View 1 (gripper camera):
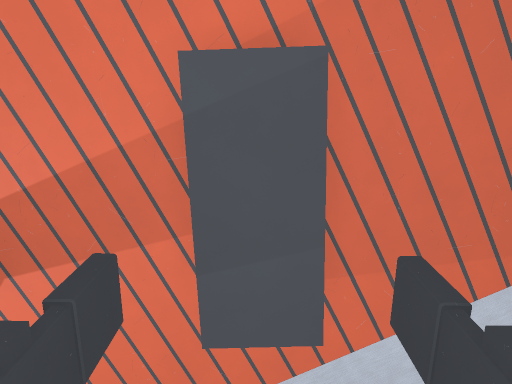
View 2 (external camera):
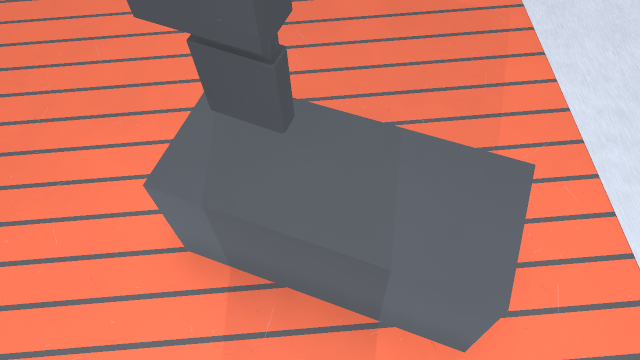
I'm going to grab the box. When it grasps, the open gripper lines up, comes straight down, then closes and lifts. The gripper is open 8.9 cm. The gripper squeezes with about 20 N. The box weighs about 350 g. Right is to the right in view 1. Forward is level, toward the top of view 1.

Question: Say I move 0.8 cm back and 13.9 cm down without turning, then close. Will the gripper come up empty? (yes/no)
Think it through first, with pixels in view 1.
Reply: Open fingertips: [195, 197] and [321, 198]
Their height above the table: 5.4 cm
Way in: clear.
The fingers overlap it by 3.4 cm from their tips.
Width at the pads: 8.3 cm
Once gripped, the pads press on it head-on.
Weight: about 350 g
Center of mass: [258, 195], 0.3 cm horizontally from the middle of where it's gripped
The pads can hold that.
Answer: no

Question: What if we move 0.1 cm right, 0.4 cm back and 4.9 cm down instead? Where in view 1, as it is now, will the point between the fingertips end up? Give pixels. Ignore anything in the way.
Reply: [260, 243]

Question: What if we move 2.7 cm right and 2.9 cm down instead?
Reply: [324, 253]

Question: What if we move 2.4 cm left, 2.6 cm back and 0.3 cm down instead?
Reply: [189, 353]

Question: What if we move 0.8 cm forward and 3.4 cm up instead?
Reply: [256, 335]

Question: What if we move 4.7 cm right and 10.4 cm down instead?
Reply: [334, 201]

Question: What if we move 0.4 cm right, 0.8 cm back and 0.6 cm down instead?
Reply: [269, 301]

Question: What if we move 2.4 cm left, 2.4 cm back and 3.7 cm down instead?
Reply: [203, 294]

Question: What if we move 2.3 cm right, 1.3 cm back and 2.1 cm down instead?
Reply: [315, 292]
